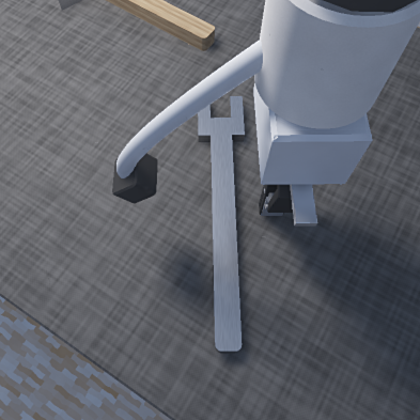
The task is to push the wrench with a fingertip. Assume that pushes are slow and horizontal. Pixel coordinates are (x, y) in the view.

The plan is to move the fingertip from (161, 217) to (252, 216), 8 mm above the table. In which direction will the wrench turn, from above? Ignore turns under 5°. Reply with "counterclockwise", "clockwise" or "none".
counterclockwise
